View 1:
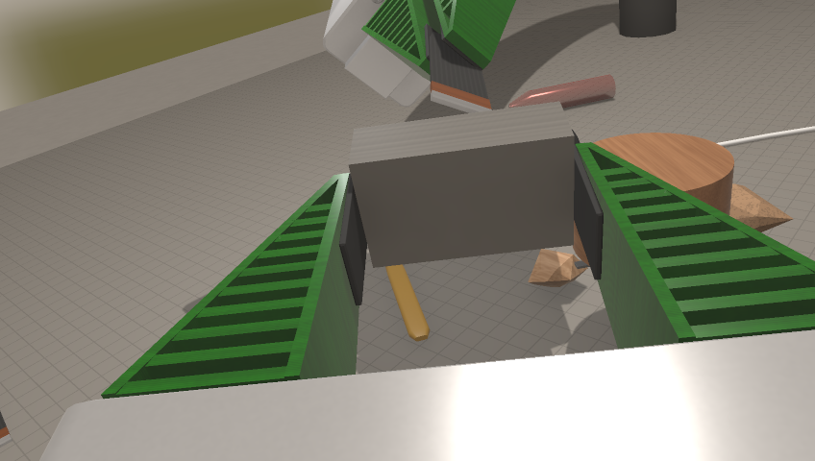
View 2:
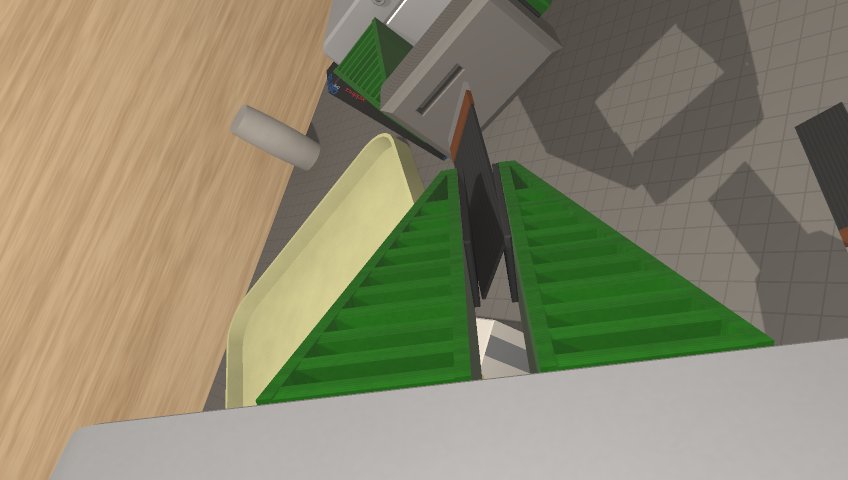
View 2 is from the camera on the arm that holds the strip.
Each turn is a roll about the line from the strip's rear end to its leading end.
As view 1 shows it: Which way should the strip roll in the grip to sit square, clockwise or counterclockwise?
clockwise
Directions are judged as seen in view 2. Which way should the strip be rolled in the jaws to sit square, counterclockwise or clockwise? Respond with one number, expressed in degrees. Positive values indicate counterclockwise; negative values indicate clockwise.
21
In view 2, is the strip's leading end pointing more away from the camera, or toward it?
away
